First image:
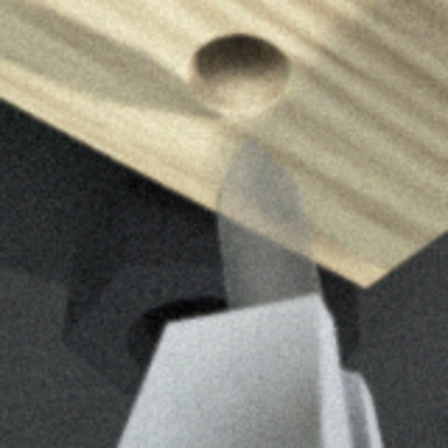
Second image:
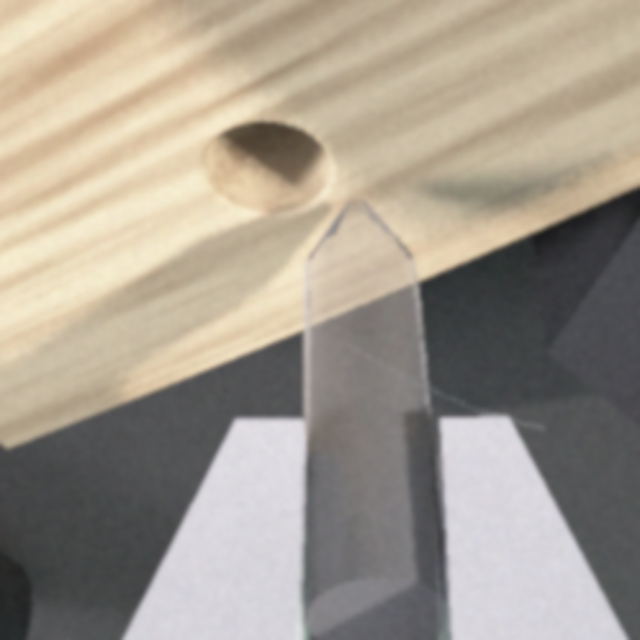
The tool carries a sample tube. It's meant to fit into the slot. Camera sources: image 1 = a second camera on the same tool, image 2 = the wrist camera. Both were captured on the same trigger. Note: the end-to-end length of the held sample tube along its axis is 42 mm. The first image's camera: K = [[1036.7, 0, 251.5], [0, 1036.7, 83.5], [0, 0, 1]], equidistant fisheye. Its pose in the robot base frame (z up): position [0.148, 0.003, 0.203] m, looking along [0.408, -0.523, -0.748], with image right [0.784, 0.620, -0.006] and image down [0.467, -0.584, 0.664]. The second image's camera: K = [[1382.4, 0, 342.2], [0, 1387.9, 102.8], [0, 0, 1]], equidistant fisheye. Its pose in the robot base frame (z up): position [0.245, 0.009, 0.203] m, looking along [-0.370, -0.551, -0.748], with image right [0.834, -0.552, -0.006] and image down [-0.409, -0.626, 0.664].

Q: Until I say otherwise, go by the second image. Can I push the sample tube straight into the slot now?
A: Not yet. Tilt the sample tube's rear end 7 degrees away from the camera, pivoting on its tip. Shift the sample tube 7.9 mm left and 0.9 mm towards the camera. Then push it straight in.
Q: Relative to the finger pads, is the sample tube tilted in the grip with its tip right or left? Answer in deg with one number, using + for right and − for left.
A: -2
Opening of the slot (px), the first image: (238, 75)
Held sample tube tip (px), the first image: (249, 146)
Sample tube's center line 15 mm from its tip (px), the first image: (266, 248)
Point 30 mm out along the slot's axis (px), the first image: (233, 295)
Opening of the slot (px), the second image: (267, 171)
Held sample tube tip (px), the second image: (357, 208)
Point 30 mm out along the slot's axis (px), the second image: (249, 461)
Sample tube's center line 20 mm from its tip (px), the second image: (365, 377)
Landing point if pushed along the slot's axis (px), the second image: (356, 181)
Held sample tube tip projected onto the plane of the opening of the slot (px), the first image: (250, 126)
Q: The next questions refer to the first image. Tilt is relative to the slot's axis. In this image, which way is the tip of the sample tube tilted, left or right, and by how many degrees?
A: Left, 7 degrees
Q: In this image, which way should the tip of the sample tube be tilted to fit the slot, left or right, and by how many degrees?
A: Right, 7 degrees
